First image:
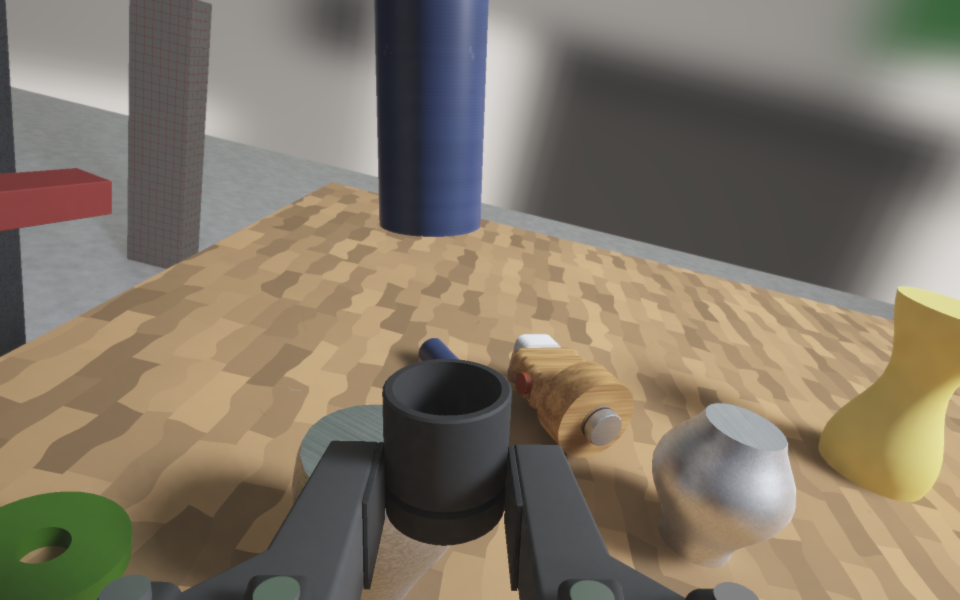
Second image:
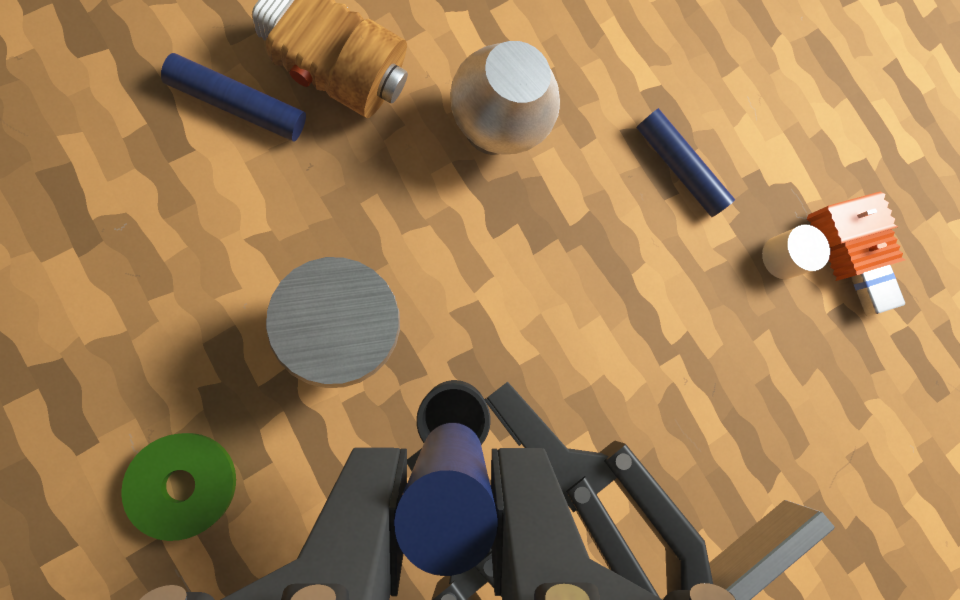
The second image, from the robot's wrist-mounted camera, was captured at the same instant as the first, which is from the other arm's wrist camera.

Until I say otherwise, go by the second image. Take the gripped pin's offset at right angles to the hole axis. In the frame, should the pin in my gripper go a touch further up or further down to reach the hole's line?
up

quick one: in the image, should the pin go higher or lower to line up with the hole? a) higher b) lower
a

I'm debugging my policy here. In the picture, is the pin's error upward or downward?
Downward
